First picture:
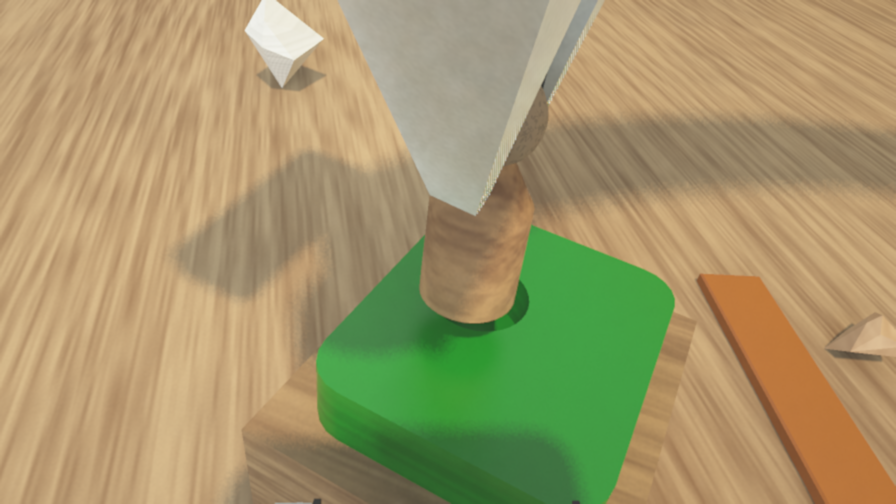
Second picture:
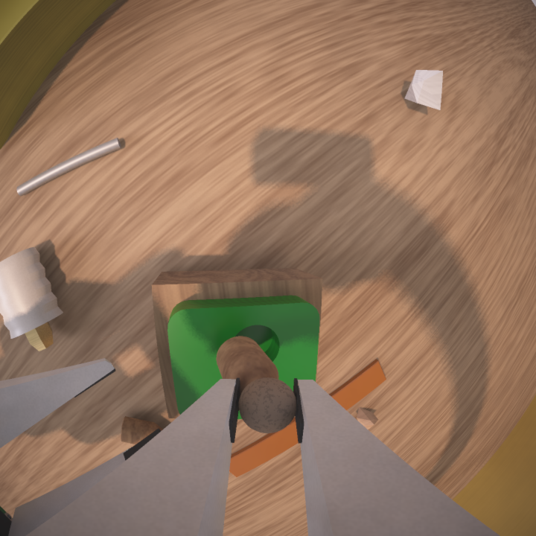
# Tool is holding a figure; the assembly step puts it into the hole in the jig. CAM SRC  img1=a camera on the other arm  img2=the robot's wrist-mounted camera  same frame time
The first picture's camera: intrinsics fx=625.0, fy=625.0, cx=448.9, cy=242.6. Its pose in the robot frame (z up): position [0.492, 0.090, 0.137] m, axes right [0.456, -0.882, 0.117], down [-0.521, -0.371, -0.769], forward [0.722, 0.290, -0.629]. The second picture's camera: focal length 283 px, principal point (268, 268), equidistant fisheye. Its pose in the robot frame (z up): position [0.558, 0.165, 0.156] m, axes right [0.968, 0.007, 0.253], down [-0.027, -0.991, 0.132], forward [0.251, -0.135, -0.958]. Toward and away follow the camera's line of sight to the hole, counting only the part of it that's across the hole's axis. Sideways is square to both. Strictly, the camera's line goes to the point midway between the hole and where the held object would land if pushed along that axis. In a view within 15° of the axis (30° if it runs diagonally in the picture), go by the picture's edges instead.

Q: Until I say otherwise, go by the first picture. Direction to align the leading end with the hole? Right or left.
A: Right
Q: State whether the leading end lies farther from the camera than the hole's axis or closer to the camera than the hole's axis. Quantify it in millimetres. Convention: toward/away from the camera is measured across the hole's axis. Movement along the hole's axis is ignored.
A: Closer, 8 mm
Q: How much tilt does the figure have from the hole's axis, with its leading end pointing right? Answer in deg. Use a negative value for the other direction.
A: 1
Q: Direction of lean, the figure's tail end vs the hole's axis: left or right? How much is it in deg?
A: Left, 1°
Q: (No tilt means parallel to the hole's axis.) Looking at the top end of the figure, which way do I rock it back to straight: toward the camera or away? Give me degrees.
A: Toward the camera, 4°
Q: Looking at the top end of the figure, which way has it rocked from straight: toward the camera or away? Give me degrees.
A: Away from the camera, 4°
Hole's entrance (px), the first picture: (479, 293)
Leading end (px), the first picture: (466, 292)
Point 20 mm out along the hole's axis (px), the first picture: (495, 213)
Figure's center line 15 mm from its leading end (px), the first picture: (478, 224)
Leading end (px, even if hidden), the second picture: (238, 357)
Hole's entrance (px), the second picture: (255, 348)
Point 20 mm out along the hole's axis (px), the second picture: (268, 370)
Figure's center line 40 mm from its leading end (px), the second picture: (273, 415)
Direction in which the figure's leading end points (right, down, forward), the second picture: [-0.31, -0.09, 0.95]
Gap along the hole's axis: 7 mm
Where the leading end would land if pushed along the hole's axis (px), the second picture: (236, 350)
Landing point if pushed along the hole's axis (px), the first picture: (461, 318)
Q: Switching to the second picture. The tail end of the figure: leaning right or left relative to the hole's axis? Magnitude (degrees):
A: Right, 4°
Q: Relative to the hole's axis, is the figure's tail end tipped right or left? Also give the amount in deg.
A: Right, 4°
